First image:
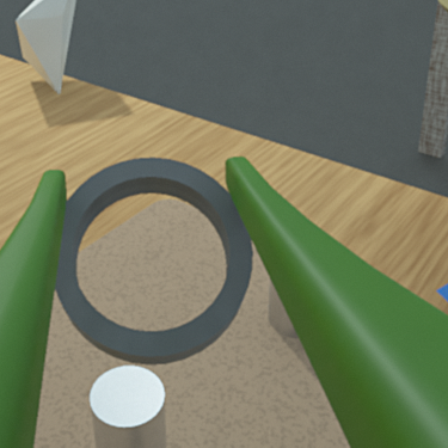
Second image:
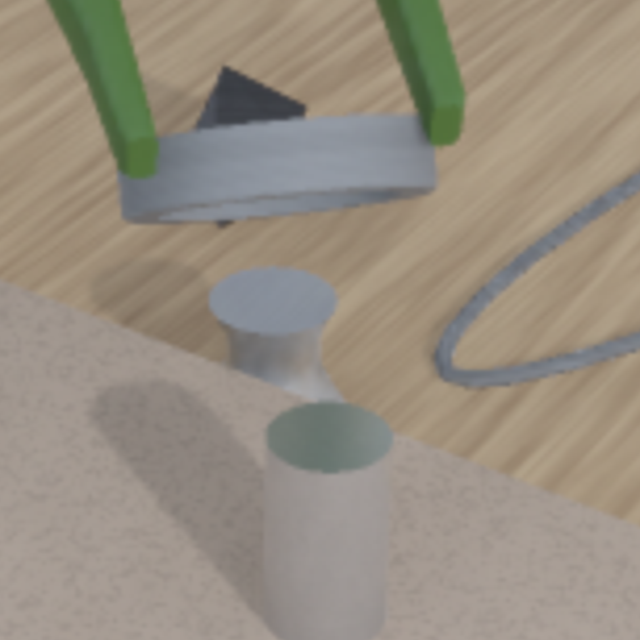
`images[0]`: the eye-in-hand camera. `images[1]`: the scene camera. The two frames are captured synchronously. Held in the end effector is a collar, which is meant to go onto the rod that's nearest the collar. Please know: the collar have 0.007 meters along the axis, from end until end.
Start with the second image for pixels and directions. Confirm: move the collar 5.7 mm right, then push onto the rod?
No. Swing the collar's top 6° right and 34° closer to the camera, pivoting on its lower end. Then make that move, and guide it straight on.
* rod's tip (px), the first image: (127, 394)
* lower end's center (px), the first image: (151, 263)
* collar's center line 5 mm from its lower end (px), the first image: (150, 253)
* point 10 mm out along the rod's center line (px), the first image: (123, 354)
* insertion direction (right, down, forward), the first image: [0.05, 0.91, 0.41]
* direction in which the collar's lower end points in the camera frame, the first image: [0.03, 0.52, 0.86]
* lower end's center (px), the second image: (279, 206)
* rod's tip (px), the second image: (328, 436)
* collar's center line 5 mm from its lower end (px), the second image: (274, 158)
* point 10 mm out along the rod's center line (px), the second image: (330, 359)
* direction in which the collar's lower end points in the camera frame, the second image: [0.09, 1.00, 0.01]
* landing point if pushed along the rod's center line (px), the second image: (276, 443)
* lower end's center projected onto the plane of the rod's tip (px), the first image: (158, 391)
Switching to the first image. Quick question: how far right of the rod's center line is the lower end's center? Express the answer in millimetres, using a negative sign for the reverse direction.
5.9
